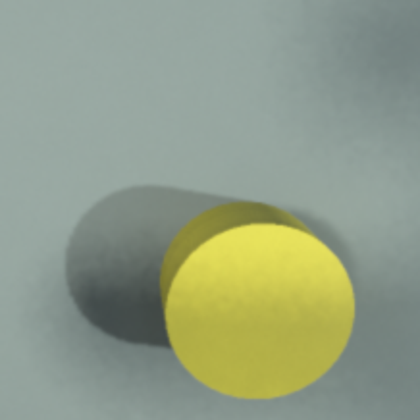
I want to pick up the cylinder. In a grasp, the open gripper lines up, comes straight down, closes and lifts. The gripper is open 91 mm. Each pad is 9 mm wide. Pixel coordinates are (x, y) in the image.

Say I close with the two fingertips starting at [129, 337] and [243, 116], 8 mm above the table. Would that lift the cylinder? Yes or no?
No
